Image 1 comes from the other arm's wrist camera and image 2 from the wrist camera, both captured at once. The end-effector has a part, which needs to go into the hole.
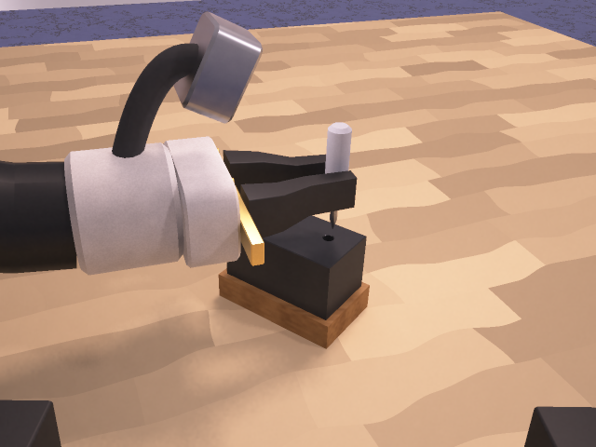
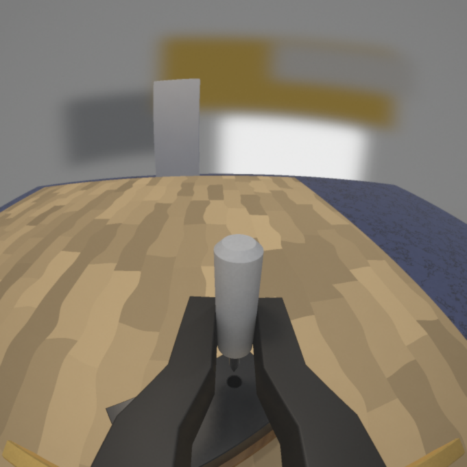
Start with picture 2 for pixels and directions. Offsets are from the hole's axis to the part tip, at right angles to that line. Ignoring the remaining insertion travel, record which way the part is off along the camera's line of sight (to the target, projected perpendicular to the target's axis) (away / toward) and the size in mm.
Away, 2 mm
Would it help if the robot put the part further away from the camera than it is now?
No
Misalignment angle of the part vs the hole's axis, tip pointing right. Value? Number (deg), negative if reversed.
0
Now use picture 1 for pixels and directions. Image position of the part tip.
(332, 228)
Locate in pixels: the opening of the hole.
(328, 237)
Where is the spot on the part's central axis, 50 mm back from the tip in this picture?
(338, 147)
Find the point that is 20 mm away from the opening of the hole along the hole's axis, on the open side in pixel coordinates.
(330, 207)
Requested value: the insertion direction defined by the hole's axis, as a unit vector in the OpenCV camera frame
[-0.03, 0.85, 0.53]
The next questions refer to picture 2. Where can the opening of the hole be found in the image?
(234, 381)
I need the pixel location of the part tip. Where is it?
(233, 371)
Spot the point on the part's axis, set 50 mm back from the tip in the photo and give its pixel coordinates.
(237, 280)
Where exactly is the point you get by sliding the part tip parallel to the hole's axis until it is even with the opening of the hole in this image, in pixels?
(233, 377)
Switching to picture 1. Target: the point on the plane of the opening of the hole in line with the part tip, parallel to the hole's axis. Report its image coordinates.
(332, 236)
